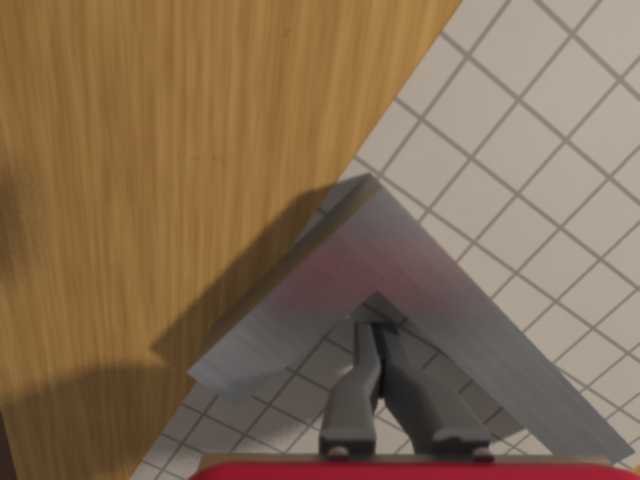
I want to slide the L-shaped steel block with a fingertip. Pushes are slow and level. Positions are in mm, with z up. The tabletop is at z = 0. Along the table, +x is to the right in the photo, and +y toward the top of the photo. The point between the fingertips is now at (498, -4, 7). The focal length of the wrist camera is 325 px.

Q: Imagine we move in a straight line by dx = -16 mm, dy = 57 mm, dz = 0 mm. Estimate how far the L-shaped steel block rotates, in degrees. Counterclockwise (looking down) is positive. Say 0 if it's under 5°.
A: -18

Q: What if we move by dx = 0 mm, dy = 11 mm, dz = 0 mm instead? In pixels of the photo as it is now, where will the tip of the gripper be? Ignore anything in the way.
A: (374, 319)

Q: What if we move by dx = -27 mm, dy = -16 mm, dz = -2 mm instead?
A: (307, 368)

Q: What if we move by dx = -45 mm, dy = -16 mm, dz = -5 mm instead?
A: (266, 363)
